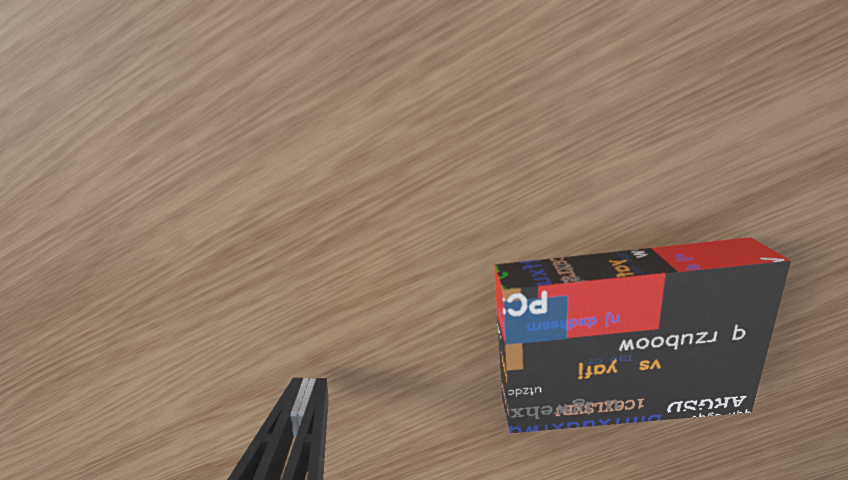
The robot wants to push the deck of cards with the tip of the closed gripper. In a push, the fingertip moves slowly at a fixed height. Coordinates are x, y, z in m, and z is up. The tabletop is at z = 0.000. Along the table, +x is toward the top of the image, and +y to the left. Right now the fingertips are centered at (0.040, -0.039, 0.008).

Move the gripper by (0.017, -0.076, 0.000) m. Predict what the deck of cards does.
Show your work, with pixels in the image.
The push goes from (311, 388) to (527, 351).
In the image, it goes mostly right.
The center of mass is at (625, 339).
The push's line passes through the center of mass.
Pushing right, through the center of mass, slides it with almost no turn.
Answer: It slides along with almost no turn.

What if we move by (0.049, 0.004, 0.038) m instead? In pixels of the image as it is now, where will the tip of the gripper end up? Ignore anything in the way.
(233, 343)
